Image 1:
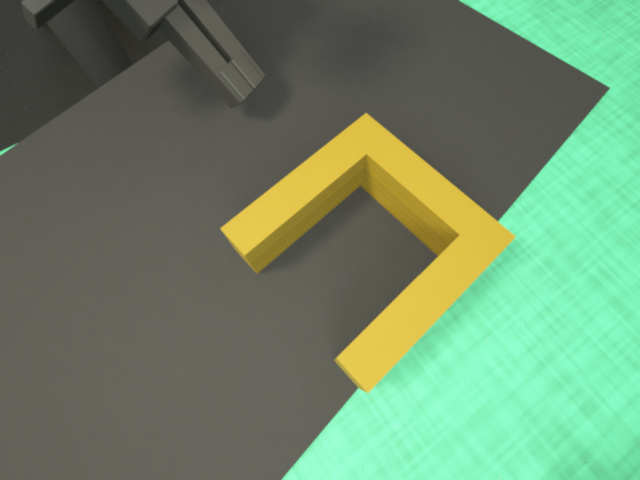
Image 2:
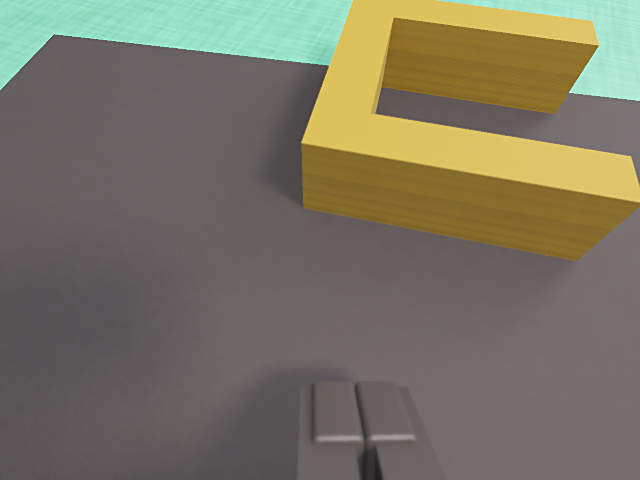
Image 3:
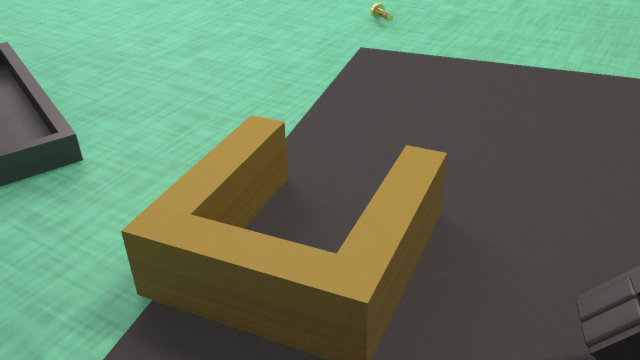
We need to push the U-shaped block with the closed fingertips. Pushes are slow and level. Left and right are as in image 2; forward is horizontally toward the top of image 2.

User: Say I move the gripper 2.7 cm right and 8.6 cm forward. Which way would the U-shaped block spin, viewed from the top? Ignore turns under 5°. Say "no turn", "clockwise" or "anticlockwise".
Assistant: no turn

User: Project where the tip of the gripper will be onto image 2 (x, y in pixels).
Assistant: [416, 154]

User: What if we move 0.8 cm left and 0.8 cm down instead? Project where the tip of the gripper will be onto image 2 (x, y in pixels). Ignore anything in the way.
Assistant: [321, 419]

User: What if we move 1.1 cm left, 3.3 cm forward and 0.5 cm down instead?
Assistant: [307, 297]

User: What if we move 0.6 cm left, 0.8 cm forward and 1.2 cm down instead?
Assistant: [324, 389]

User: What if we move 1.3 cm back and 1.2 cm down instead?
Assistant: [351, 479]
